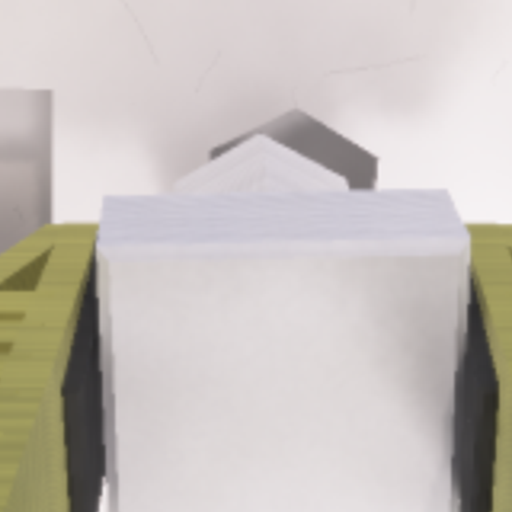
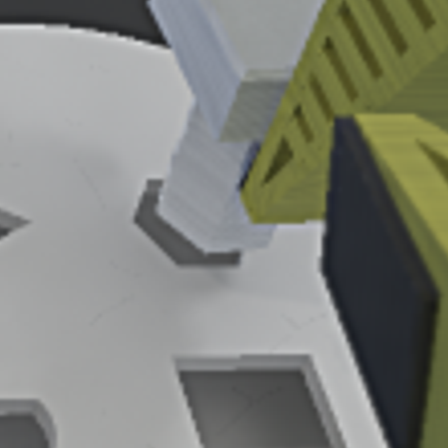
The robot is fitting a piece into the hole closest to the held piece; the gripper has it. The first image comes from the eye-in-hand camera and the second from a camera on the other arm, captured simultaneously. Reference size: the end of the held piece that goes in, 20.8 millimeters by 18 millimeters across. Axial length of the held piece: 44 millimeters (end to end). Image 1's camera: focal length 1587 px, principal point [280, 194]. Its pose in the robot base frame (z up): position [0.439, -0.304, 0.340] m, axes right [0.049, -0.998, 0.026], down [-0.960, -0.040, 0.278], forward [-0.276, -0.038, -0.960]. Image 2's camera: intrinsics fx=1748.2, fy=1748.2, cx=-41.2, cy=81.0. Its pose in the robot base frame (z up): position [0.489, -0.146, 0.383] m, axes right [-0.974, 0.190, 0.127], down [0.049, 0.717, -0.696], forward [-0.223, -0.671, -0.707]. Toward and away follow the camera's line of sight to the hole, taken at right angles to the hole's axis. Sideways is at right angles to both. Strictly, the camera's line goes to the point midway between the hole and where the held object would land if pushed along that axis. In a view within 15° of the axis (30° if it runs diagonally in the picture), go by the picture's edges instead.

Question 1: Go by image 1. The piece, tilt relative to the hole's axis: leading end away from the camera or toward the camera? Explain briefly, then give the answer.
Leading end at [260, 225]
30 mm back along its center line: [275, 343]
If it were straight, that would be at [263, 359]
The difference has a component of 14.4 px toward the camera
At about 10.05 px/mm, that's 14.4 / 10.05 = 1.4 mm
Its back end leans asin(1.4 / 30) = 3° that way, so its leading end points away from the camera
Final answer: Away
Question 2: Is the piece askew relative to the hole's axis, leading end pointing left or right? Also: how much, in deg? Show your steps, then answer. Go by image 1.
Leading end at [260, 225]
30 mm back along its center line: [275, 343]
If it were straight, that would be at [263, 359]
The difference has a component of 13.4 px right
At about 11.3 px/mm, that's 13.4 / 11.3 = 1.2 mm
Its back end leans asin(1.2 / 30) = 2° that way, so its leading end points left
Final answer: Left, 2°
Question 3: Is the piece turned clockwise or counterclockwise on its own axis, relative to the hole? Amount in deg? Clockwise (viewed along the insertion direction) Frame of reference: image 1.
Counterclockwise, 3°
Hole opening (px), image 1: [291, 199]
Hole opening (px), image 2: [193, 221]
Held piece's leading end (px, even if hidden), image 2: [215, 209]
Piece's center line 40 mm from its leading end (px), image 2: [291, 20]
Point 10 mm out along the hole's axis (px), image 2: [213, 181]
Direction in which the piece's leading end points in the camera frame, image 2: [-0.17, 0.72, 0.67]
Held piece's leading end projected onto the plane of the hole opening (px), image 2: [200, 238]
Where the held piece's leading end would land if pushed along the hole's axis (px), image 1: [259, 199]
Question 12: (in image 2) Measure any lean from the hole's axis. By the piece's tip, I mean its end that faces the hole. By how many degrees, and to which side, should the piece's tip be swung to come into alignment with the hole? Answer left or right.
4 degrees, left
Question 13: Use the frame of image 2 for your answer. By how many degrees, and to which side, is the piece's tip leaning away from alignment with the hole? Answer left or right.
4 degrees, right
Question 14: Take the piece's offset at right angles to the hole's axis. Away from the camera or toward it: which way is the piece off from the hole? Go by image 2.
toward
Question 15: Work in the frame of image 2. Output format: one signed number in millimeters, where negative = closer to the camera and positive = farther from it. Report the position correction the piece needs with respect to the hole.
2.7
